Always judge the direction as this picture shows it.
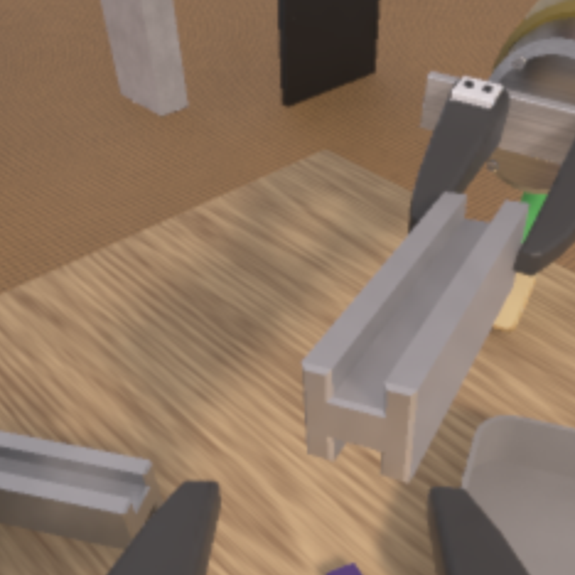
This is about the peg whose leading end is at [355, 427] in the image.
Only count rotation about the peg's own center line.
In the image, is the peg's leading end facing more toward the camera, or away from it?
Toward
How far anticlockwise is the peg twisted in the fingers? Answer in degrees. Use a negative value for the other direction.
7
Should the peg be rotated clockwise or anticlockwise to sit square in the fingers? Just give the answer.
Clockwise
